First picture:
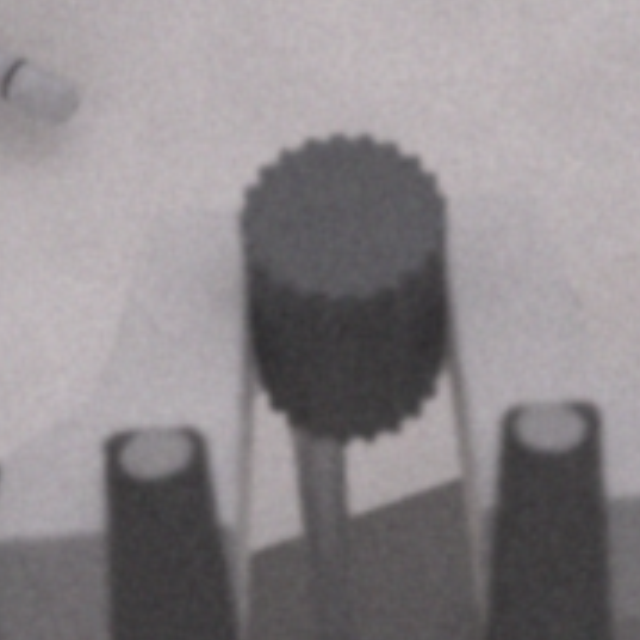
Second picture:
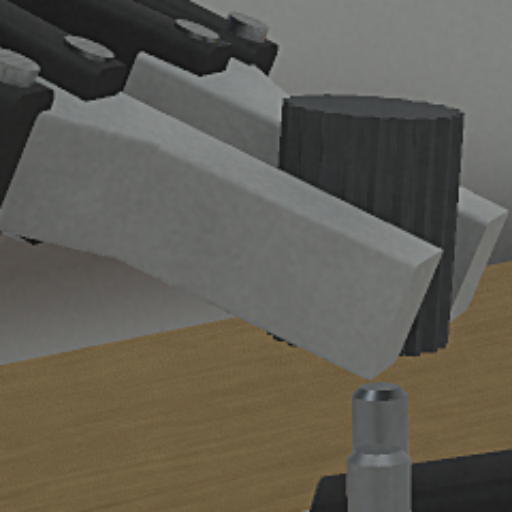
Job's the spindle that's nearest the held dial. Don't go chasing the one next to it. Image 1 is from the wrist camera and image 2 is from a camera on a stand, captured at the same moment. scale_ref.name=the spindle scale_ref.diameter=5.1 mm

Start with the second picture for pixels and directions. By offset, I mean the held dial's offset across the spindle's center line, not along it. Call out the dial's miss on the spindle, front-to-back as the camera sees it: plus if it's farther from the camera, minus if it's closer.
-3 mm

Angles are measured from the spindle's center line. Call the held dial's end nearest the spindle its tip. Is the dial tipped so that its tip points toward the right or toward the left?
Its tip points toward the left.

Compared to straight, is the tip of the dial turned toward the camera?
No

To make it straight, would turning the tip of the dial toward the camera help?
Yes

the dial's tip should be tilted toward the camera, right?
yes

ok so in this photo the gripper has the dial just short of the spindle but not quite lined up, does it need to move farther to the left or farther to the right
farther to the right
